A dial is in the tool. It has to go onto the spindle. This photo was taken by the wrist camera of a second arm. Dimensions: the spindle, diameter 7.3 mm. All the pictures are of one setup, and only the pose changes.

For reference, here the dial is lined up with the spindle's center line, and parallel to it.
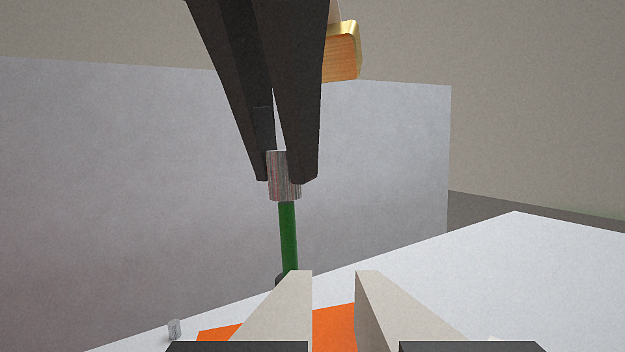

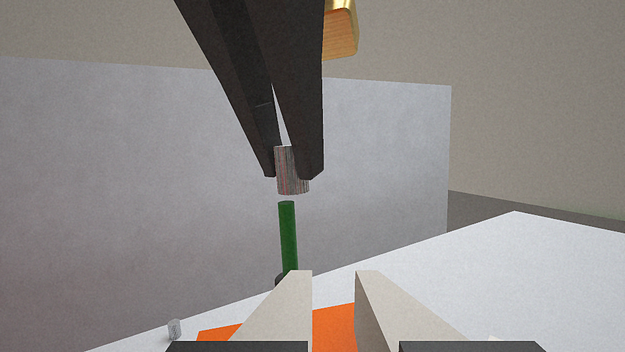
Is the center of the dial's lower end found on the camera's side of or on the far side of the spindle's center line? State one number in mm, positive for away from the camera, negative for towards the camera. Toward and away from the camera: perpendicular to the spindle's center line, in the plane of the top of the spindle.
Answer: +3
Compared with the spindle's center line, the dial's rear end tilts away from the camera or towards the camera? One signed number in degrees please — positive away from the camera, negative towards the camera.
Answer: 0
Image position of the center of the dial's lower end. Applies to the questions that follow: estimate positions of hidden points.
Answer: (293, 191)
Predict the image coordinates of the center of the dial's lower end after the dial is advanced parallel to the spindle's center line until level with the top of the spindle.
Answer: (294, 200)
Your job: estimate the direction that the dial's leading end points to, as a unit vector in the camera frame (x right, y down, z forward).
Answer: [0.07, 0.99, 0.15]

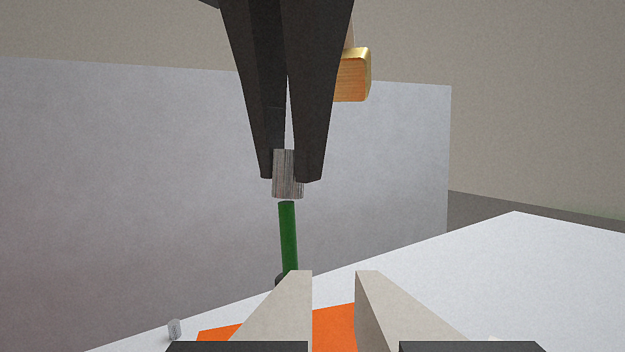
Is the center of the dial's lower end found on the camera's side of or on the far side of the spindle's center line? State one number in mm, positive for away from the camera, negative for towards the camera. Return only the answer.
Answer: +1
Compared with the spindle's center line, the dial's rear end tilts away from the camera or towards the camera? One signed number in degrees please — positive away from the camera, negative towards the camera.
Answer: +5
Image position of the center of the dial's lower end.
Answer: (287, 196)
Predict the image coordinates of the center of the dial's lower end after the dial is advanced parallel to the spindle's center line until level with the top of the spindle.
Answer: (287, 201)
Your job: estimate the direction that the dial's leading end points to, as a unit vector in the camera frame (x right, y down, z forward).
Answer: [-0.06, 1.00, 0.05]

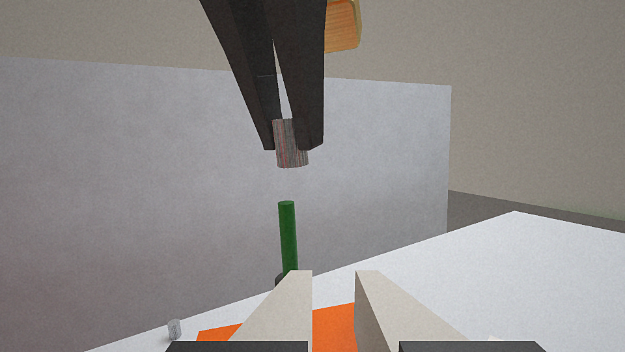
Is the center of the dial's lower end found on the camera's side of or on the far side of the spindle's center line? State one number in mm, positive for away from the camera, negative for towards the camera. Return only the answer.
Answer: +6
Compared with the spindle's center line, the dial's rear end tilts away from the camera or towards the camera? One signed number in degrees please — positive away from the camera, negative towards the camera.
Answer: -4
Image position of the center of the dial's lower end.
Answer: (293, 165)
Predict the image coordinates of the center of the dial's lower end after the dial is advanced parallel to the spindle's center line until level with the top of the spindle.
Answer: (295, 198)
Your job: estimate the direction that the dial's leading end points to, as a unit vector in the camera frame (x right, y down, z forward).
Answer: [0.09, 0.97, 0.23]

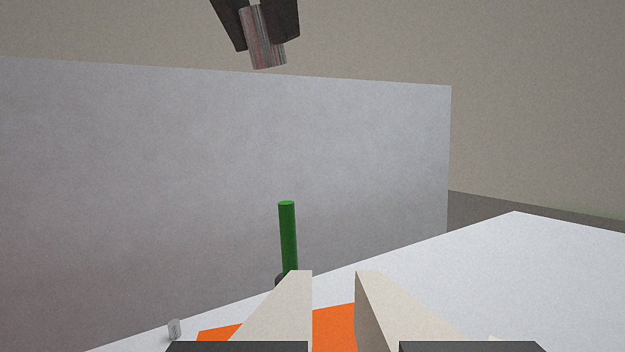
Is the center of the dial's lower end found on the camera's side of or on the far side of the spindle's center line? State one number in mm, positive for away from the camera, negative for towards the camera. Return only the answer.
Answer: +2
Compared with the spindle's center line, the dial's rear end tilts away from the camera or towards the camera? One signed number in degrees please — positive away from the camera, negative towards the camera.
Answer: -18
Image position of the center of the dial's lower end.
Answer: (270, 66)
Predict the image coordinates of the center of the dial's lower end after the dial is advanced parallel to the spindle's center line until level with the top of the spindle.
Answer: (280, 201)
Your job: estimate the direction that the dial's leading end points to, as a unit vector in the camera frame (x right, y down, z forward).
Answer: [0.17, 0.87, 0.47]

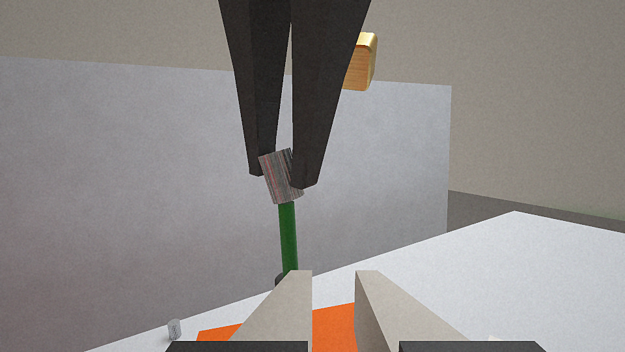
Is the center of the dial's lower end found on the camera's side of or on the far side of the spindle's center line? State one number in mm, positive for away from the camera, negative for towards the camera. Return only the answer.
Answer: -2
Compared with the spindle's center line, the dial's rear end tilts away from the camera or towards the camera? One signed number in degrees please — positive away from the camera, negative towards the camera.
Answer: +2
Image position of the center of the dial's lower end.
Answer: (289, 198)
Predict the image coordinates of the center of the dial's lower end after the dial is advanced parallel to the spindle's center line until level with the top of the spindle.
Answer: (289, 203)
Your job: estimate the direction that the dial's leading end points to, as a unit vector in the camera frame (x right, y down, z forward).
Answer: [0.29, 0.95, 0.14]

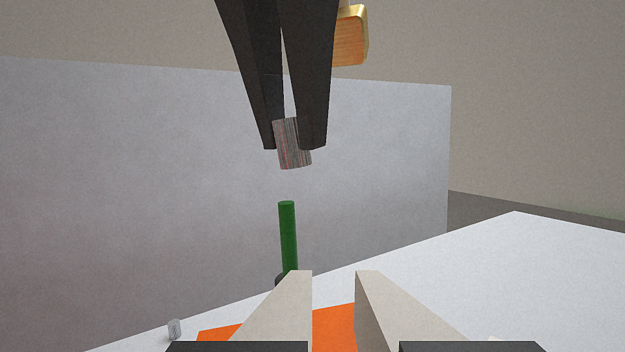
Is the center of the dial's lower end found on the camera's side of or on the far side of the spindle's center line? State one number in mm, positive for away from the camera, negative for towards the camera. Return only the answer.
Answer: +3
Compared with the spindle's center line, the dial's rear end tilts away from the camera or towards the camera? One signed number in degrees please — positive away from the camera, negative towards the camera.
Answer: -1
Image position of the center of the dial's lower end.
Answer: (296, 166)
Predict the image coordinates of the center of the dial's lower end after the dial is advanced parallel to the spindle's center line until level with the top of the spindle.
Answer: (298, 200)
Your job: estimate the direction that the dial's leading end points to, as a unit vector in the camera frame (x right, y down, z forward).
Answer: [0.16, 0.97, 0.18]

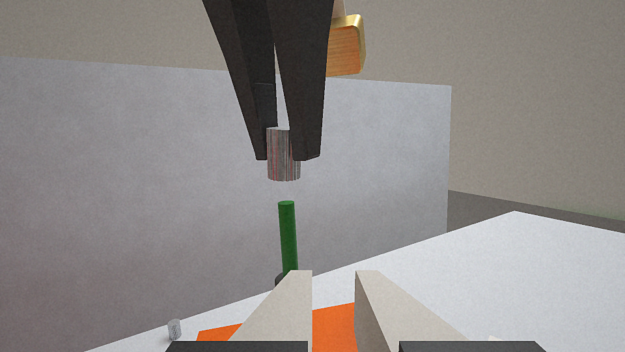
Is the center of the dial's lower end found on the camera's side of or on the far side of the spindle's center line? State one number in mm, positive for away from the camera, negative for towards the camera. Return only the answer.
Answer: 0
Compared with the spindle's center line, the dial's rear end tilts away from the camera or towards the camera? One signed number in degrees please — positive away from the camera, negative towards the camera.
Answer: -7
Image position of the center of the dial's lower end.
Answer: (284, 176)
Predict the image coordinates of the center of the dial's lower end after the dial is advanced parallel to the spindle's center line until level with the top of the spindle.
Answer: (285, 202)
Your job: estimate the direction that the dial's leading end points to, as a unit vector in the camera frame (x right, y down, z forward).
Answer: [-0.02, 0.96, 0.27]
